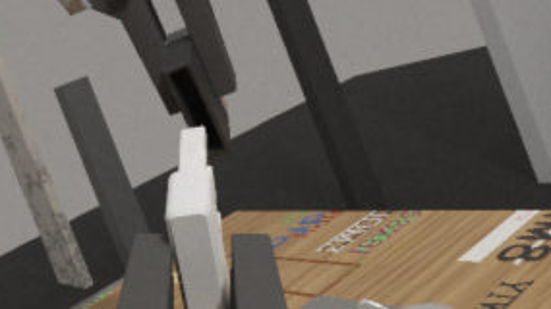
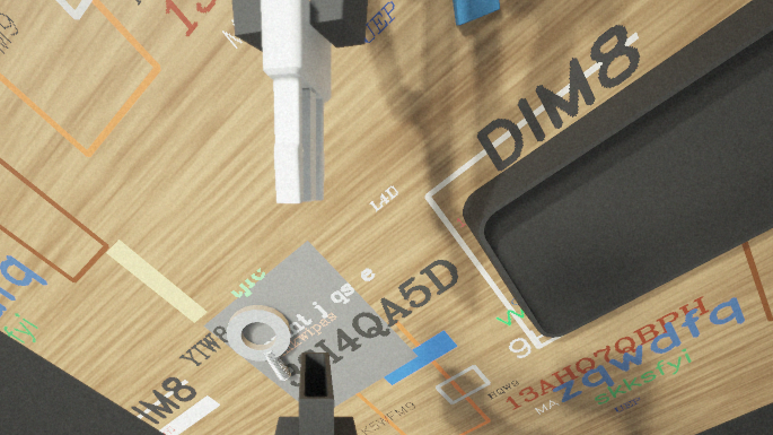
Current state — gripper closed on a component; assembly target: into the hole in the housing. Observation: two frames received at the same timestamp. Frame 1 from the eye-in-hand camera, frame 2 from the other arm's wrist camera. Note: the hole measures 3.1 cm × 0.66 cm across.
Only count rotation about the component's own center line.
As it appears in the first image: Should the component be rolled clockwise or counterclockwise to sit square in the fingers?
Clockwise
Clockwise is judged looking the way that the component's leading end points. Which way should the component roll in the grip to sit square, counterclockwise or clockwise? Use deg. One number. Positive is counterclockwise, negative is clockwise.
-9
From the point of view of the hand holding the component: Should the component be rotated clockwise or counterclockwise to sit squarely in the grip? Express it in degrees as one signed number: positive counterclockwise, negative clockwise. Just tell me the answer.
-9
